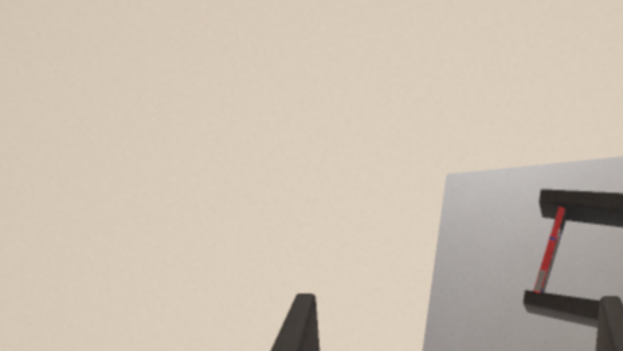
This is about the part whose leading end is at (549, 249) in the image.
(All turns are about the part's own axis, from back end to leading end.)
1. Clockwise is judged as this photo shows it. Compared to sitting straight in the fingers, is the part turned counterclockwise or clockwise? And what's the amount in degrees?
8° clockwise
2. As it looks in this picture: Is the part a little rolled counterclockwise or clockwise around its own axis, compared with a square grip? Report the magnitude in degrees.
8° clockwise
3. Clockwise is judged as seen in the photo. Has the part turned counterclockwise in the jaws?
no
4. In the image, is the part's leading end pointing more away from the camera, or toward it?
toward
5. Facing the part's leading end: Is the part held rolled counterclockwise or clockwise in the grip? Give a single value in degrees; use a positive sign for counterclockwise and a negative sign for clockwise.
-8
